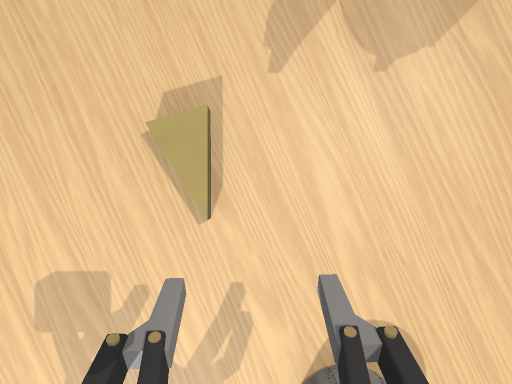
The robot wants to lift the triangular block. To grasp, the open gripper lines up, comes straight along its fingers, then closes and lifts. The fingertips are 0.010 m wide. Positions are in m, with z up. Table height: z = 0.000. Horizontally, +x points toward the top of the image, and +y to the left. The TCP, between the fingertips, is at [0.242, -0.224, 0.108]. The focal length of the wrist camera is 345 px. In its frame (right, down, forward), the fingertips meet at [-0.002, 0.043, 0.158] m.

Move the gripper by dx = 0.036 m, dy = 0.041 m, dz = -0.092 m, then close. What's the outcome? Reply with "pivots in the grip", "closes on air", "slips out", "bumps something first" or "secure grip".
secure grip

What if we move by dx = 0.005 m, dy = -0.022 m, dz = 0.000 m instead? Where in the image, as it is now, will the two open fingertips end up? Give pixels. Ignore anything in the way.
[233, 276] and [365, 272]
